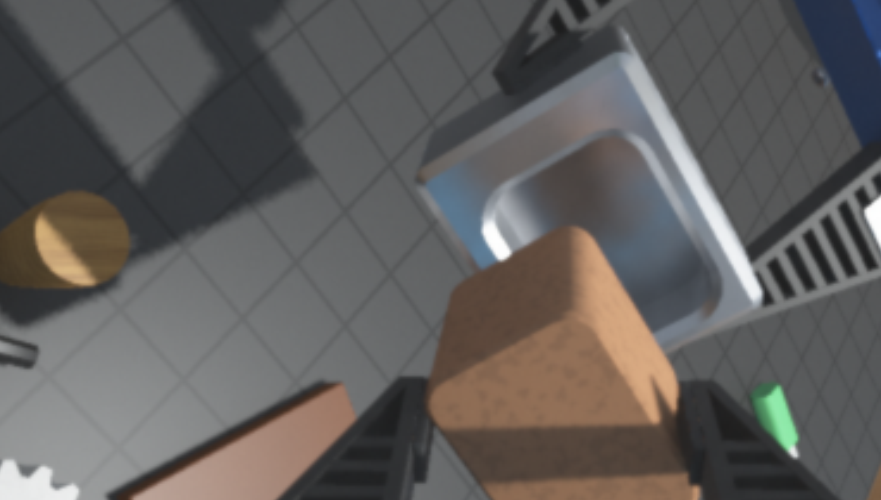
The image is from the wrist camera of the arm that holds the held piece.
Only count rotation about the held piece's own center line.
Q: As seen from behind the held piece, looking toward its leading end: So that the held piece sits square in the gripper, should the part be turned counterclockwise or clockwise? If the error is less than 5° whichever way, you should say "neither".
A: Clockwise
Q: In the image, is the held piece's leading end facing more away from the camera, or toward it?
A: Away
